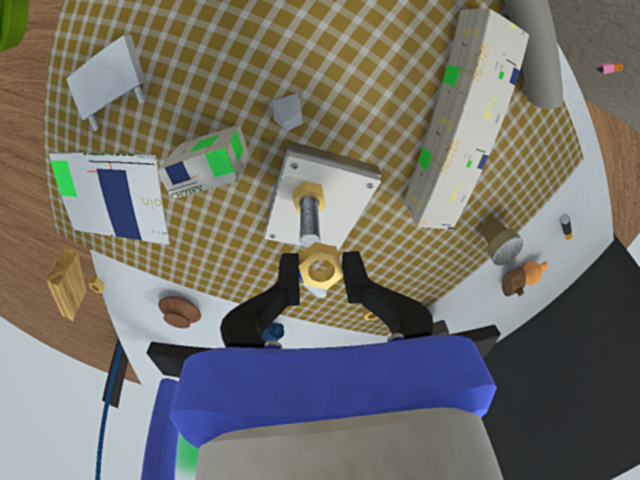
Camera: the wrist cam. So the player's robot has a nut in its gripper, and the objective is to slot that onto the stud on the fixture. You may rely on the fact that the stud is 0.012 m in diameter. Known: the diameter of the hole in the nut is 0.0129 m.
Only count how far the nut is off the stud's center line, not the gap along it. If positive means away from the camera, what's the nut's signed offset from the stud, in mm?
-2 mm
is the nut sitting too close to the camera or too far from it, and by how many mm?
too close to the camera, 2 mm
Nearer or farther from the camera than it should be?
nearer
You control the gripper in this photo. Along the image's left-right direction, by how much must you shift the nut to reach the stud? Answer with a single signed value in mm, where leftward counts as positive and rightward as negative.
+5 mm
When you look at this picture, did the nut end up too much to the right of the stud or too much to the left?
right
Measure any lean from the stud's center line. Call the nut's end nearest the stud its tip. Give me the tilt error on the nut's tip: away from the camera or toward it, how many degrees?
Away from the camera, 23°
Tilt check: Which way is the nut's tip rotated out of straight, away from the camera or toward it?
The tip is rotated 23° away from the camera.
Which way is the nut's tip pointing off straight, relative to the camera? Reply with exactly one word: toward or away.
away
